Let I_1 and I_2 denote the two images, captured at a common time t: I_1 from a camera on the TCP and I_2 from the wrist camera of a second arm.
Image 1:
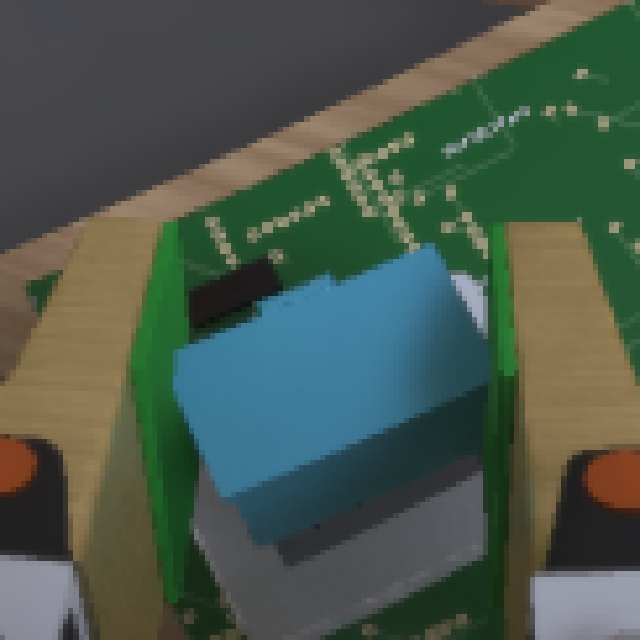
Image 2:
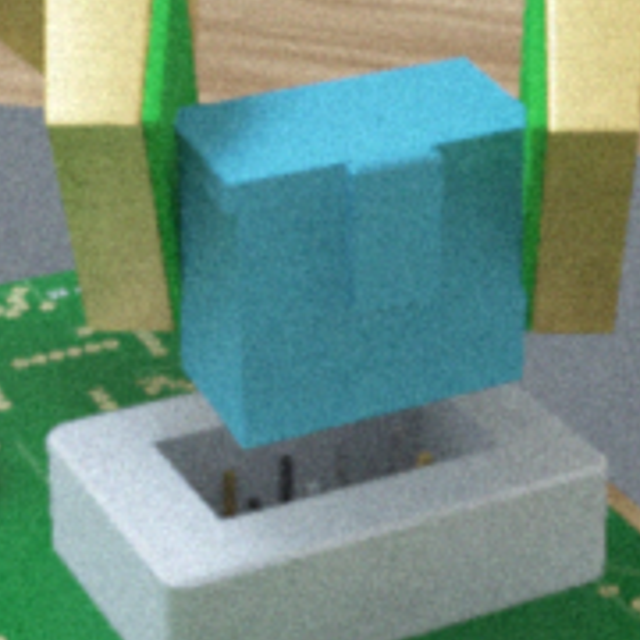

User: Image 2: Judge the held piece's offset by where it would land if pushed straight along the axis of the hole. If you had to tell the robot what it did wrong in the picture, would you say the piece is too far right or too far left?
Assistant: I'd say it's too far right.
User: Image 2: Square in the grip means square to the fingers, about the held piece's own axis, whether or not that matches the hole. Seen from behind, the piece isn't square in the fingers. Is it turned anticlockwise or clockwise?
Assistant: anticlockwise
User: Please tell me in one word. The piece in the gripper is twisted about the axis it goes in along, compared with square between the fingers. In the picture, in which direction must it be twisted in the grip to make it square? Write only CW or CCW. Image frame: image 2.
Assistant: CW
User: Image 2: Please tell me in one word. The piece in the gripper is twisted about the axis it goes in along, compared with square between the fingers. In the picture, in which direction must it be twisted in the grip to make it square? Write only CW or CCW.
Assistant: CW
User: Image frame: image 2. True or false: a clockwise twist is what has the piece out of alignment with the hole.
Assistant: True
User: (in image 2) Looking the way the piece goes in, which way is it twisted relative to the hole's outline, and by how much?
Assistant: Clockwise, 2°
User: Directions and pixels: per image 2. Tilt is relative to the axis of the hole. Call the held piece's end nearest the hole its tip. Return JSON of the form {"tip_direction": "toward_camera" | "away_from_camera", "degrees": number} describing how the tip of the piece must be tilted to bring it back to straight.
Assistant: {"tip_direction": "toward_camera", "degrees": 4}
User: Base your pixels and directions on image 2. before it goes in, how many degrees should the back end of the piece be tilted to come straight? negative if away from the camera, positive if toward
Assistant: -4°
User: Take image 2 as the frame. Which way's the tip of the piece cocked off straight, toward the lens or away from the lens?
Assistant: Away
